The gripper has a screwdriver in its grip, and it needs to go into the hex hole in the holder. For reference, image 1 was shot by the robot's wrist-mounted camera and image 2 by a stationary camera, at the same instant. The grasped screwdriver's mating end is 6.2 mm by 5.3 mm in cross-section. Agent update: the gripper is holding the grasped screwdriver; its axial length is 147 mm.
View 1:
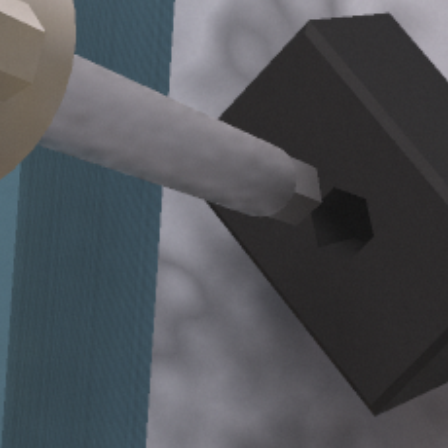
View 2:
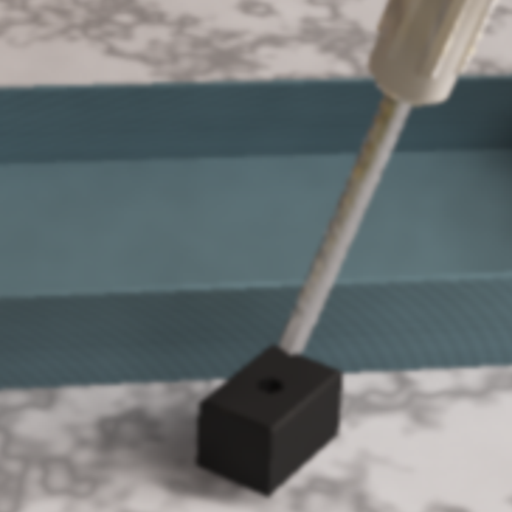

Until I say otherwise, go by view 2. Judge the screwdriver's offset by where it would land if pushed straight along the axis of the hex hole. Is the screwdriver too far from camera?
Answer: Yes
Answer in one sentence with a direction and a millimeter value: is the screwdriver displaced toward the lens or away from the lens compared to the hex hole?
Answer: It is displaced 0.7 mm away from the lens.
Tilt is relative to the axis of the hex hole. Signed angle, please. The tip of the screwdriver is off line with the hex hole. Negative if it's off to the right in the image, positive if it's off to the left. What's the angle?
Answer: 15°
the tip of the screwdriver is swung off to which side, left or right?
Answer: left
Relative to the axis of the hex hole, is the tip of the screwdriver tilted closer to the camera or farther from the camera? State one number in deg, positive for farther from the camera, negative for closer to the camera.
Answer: +9
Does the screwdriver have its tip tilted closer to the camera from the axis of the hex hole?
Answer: no
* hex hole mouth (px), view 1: (342,223)
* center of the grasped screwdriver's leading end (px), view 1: (291,191)
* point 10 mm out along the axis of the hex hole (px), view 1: (291,237)
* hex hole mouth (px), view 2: (270,385)
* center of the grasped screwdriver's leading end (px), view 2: (290,346)
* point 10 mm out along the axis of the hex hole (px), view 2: (272,349)
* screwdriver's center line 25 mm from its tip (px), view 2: (324,267)
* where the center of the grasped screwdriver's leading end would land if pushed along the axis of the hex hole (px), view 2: (287,385)
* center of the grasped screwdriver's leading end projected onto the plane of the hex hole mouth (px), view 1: (345,178)
